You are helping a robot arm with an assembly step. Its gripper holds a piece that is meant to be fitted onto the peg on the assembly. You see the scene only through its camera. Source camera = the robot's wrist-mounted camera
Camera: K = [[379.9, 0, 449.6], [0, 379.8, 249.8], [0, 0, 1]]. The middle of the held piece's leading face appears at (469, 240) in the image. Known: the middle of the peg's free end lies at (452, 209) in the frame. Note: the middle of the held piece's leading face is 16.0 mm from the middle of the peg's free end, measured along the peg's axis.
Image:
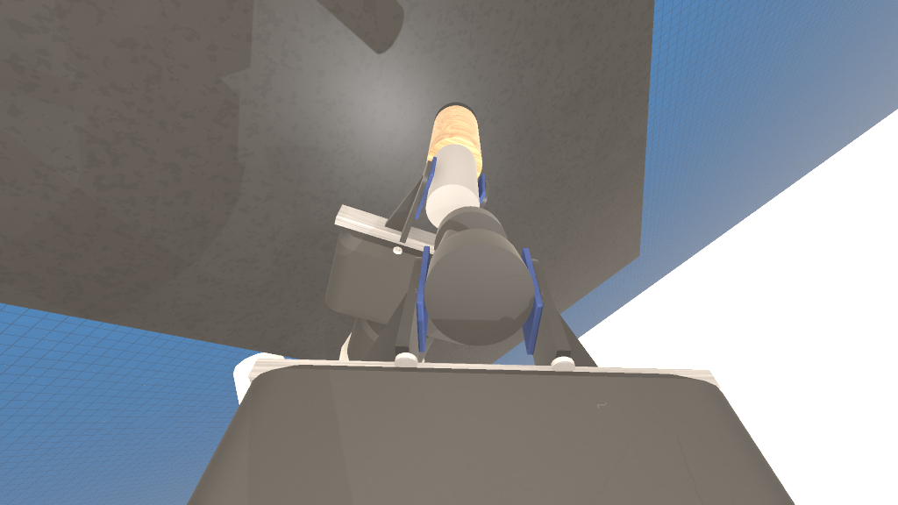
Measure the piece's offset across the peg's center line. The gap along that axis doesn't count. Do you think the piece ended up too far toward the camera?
No
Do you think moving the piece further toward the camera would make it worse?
No
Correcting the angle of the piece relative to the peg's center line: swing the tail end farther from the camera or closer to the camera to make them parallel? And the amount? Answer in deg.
19 degrees farther
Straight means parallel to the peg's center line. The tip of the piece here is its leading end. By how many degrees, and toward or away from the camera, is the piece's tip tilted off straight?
19 degrees, away from the camera.
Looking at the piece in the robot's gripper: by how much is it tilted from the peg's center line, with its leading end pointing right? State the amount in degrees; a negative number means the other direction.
-1
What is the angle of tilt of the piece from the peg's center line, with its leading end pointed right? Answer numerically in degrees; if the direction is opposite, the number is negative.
-1
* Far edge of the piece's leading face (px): (469, 272)
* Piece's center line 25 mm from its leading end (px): (472, 256)
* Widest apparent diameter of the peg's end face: 54 px
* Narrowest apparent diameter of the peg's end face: 47 px
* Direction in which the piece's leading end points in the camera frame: [0.01, -0.27, 0.96]
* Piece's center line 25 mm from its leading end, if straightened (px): (471, 275)
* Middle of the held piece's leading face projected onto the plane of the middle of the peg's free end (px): (469, 221)
